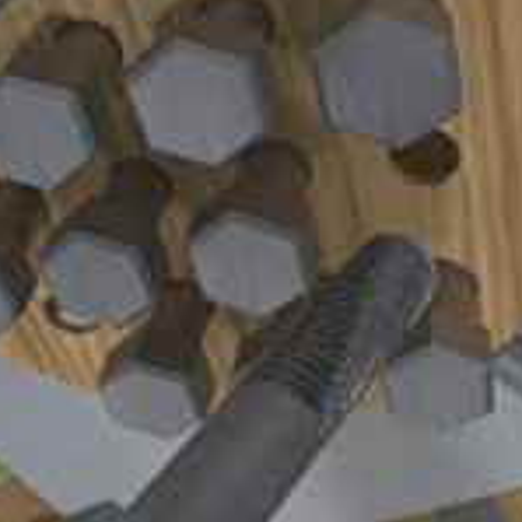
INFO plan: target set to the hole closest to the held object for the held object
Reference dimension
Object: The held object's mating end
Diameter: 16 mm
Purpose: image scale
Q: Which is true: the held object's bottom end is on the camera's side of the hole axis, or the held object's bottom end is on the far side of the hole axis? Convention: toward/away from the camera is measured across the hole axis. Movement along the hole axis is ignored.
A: camera's side
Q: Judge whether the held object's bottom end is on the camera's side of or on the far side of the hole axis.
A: camera's side
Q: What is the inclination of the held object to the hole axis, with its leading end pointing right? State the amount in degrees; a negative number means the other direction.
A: 18
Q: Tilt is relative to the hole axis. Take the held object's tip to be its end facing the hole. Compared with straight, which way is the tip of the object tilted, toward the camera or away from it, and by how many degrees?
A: Away from the camera, 8°
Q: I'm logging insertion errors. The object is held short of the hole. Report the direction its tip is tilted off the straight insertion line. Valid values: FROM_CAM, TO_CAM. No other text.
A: FROM_CAM
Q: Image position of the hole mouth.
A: (423, 156)
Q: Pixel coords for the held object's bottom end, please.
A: (398, 269)
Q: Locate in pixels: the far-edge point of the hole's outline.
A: (421, 186)
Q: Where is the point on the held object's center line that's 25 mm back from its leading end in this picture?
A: (341, 340)
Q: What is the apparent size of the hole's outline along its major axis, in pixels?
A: 74
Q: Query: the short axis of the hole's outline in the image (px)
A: 61
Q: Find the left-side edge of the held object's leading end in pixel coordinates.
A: (361, 259)
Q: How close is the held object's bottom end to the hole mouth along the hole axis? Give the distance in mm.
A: 54 mm
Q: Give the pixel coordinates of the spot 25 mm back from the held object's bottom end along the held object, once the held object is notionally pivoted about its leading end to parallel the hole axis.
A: (388, 366)
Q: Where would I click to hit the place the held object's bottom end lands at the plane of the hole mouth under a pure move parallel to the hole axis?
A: (412, 121)
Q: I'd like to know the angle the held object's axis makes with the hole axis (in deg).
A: 20
